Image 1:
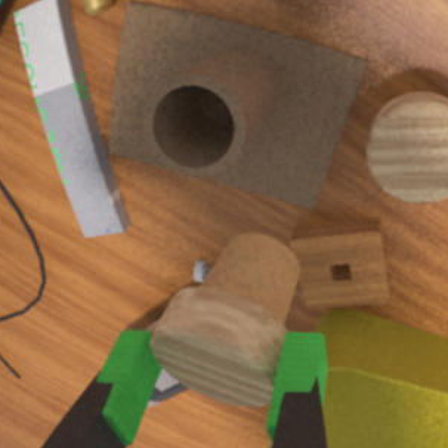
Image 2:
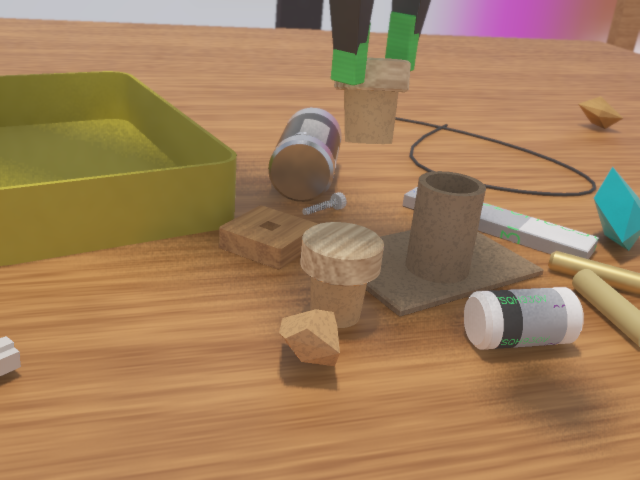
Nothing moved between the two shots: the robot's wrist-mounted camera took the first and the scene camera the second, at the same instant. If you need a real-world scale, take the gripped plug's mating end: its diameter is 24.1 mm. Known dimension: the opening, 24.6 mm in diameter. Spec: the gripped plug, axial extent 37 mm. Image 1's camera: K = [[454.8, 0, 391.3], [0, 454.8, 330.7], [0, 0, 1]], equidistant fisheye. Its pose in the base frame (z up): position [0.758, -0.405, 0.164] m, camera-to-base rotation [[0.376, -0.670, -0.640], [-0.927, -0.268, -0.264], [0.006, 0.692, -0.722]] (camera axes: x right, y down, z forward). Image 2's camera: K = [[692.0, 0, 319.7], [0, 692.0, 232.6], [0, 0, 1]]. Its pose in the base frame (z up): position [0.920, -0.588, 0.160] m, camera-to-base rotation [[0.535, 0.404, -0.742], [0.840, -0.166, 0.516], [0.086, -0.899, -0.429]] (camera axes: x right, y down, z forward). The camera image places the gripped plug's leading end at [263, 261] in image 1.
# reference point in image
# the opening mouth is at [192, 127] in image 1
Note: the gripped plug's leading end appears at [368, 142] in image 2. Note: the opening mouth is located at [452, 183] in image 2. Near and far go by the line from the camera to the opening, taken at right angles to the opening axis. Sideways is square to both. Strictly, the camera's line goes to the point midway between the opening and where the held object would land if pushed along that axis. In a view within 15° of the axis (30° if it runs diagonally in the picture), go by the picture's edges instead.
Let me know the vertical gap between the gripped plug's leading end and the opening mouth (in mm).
14 mm
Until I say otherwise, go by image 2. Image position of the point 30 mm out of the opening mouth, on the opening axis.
[463, 120]
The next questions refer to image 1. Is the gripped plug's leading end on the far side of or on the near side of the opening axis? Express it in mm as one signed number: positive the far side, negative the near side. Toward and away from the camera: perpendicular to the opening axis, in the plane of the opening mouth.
16
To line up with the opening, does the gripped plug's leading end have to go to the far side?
No
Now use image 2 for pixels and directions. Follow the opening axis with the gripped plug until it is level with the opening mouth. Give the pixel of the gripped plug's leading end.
[364, 171]
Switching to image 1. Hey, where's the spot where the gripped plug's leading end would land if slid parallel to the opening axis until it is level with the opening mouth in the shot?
[273, 234]
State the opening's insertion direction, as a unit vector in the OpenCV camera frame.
[-0.01, -0.69, 0.72]
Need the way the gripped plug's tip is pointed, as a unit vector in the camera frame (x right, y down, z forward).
[0.18, -0.80, 0.57]
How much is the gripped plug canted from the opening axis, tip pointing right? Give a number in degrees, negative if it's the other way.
1.3
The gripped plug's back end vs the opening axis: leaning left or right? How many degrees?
Left, 1.3°
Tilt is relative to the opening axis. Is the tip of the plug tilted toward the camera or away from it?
toward
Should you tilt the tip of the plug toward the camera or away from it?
away
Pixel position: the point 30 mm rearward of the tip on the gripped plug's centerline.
[222, 350]
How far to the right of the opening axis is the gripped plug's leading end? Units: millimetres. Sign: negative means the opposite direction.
37
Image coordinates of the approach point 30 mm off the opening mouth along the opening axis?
[144, 173]
